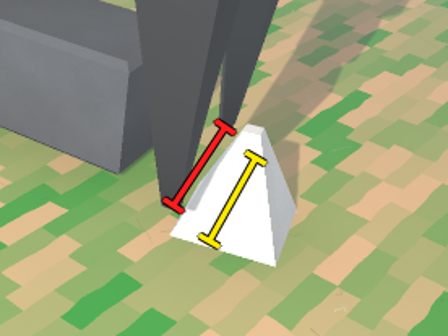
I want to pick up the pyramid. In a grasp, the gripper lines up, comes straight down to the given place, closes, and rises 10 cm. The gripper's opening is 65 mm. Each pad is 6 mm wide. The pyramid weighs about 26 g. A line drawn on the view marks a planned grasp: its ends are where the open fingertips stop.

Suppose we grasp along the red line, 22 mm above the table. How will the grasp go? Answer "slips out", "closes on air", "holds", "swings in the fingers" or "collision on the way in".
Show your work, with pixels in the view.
Open fingertips: (173, 205) and (225, 127)
Way in: clear.
Between the pads: nothing. They close 2 mm to the side of it.
Answer: closes on air
